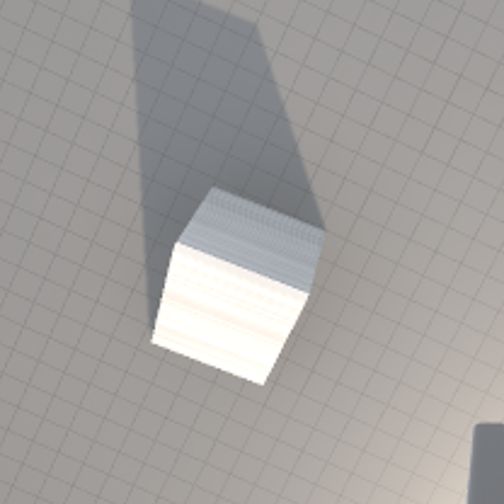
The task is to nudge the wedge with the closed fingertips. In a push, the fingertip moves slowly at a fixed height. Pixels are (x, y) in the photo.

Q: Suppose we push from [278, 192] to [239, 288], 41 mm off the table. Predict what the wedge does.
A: It slides along with almost no turn.
